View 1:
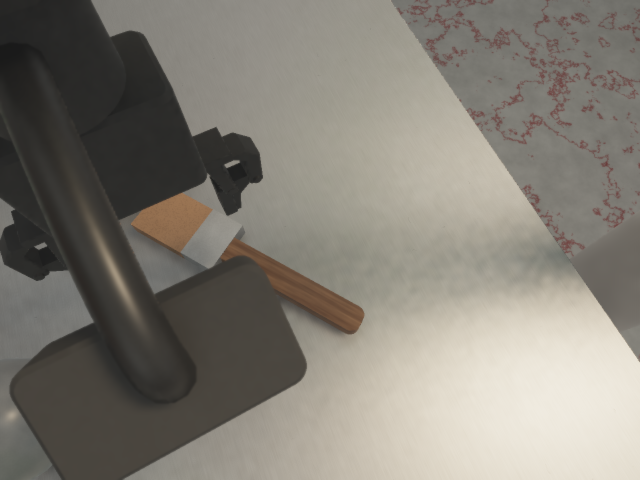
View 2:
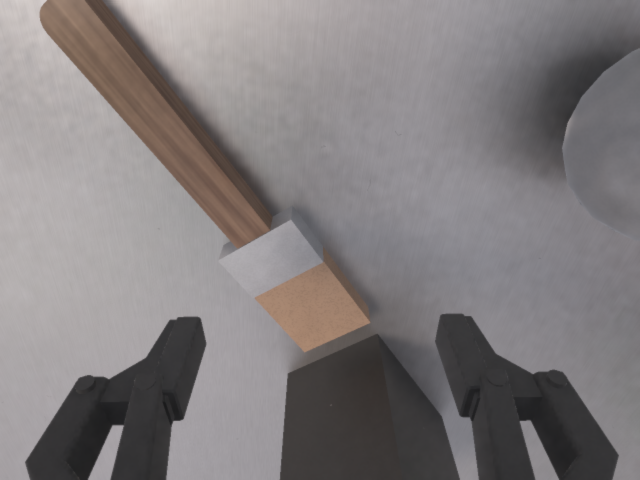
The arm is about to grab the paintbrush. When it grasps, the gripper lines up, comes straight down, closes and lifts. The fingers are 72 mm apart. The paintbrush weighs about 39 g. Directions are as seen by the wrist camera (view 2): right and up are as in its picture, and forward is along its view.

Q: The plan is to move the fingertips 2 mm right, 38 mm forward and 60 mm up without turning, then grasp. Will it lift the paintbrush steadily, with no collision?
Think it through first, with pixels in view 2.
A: Open fingertips: (236, 159) and (415, 157)
Their height above the table: 7 mm
Way in: a finger hits the paintbrush at (216, 163).
Answer: No
